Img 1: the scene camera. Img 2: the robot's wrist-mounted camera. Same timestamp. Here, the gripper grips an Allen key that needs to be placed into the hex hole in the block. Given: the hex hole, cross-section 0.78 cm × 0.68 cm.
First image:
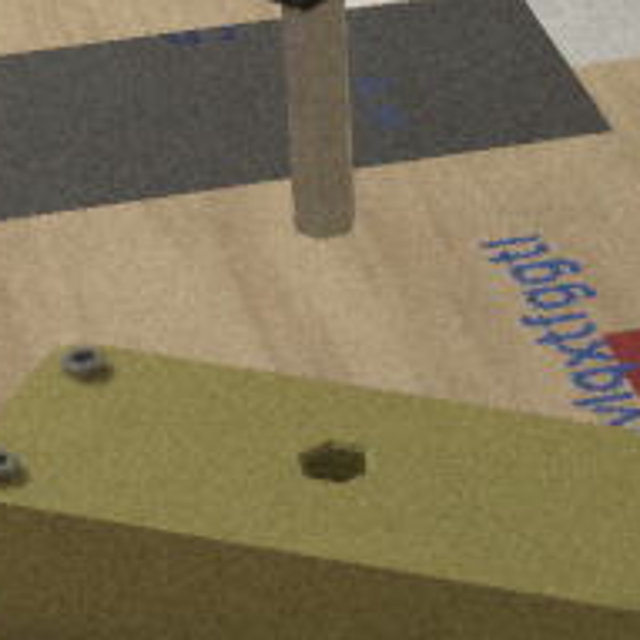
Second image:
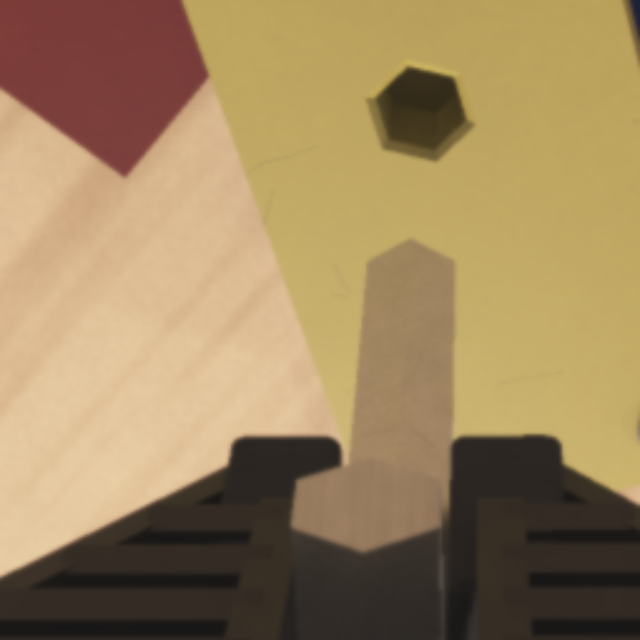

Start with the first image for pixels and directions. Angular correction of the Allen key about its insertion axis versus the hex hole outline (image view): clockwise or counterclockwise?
counterclockwise
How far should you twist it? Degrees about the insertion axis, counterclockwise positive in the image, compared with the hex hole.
+15
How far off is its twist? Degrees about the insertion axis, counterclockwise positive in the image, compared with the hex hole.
-15
